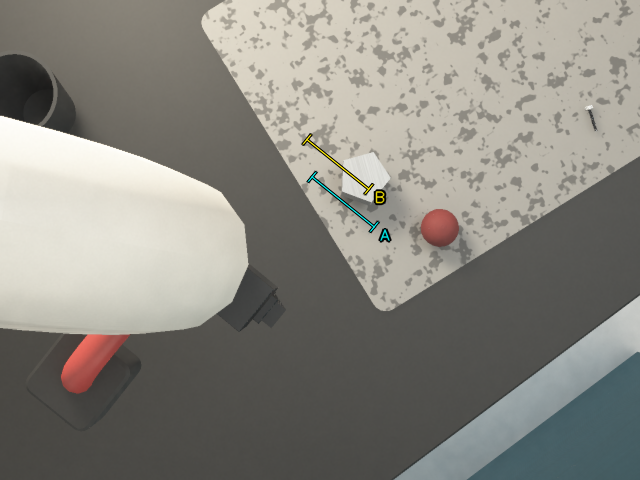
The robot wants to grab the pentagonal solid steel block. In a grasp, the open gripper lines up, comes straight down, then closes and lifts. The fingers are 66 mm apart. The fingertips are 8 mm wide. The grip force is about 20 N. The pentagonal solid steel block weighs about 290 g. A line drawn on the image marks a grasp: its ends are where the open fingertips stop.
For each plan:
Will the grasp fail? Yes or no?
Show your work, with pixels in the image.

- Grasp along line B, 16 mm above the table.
Open fingertips: (306, 139) and (368, 189)
Way in: a finger hits the pentagonal solid steel block at (367, 191).
Answer: Yes
